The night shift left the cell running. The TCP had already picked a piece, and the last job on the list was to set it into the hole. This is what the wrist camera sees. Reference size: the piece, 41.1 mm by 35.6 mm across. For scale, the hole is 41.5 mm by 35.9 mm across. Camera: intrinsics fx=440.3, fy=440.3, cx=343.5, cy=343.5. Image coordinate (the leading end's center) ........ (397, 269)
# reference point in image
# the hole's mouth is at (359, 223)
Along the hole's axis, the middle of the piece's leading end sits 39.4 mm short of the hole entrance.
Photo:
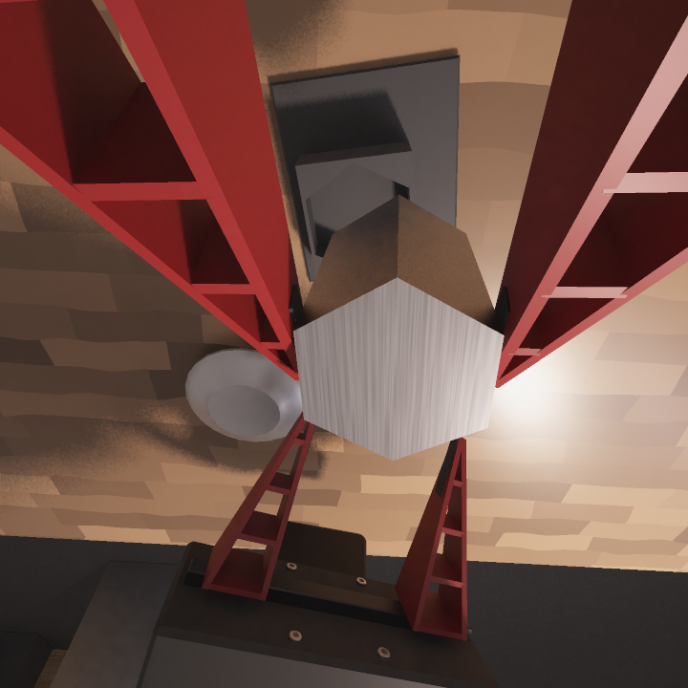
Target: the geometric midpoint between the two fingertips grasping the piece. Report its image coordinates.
(394, 373)

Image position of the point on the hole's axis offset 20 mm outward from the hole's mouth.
(359, 246)

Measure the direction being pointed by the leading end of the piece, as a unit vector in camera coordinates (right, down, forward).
[0.11, -0.54, 0.84]

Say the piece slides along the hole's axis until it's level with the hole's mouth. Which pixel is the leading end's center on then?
(391, 217)

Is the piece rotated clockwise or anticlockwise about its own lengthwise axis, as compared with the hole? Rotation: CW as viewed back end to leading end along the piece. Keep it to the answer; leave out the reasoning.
Clockwise

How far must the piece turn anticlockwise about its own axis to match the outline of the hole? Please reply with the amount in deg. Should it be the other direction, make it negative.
4.7

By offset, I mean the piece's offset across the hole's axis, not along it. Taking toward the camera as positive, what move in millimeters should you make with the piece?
-1 mm

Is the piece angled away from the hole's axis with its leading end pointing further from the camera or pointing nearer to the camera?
Further

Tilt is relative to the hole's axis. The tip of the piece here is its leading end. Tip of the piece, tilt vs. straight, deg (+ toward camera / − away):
-4.4°

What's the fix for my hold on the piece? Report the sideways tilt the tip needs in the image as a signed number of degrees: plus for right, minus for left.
-3.6°

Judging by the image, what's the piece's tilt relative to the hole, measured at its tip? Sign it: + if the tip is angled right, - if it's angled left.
3.6°

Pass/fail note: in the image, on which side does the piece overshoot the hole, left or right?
Right

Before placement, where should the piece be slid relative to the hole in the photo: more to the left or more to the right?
It should be slid more to the left.

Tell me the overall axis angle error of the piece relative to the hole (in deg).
5.7 deg
